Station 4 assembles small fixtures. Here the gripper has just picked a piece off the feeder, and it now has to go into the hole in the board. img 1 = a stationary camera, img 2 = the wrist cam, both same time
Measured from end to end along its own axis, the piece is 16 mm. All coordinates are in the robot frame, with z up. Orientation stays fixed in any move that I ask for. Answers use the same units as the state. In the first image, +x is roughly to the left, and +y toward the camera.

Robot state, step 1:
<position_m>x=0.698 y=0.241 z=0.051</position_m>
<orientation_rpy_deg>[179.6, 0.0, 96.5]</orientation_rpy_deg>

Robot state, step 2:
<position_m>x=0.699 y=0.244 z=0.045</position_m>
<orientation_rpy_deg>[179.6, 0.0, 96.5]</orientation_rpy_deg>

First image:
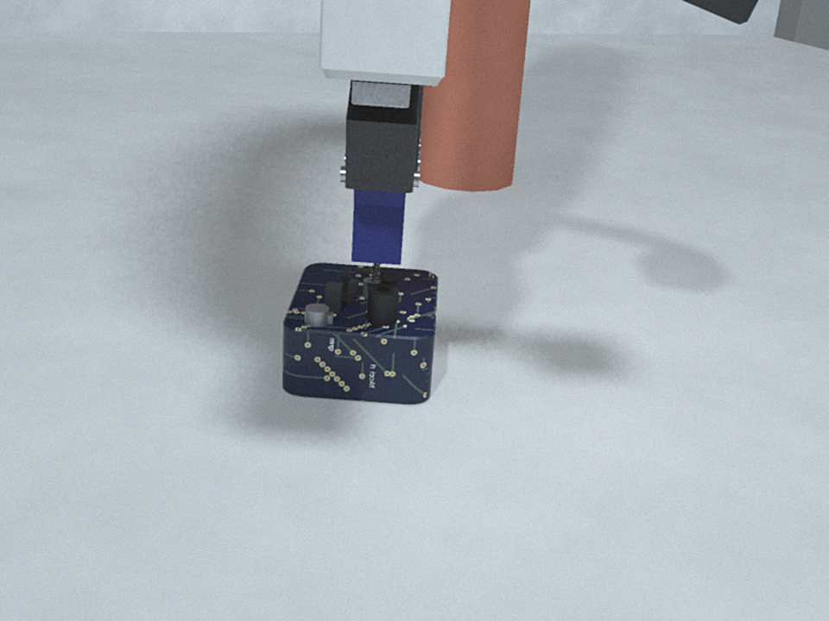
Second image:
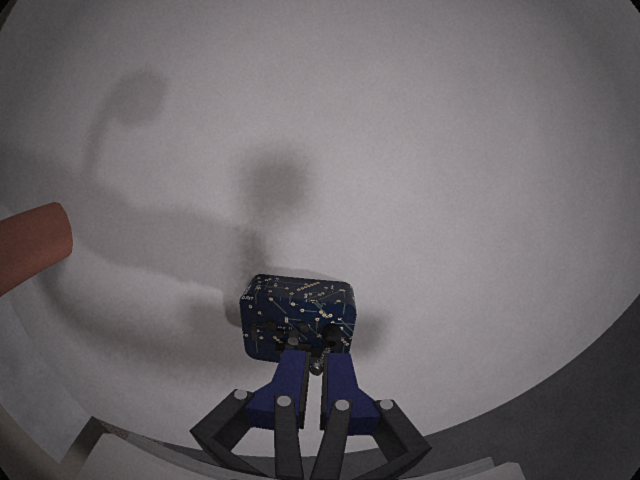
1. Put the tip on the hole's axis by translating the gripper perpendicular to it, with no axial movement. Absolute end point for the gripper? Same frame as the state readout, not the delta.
x=0.696 y=0.245 z=0.045
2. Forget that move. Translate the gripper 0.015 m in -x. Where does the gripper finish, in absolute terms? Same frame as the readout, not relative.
x=0.684 y=0.244 z=0.045
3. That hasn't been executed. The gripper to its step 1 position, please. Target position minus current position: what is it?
x=-0.001 y=-0.003 z=0.006
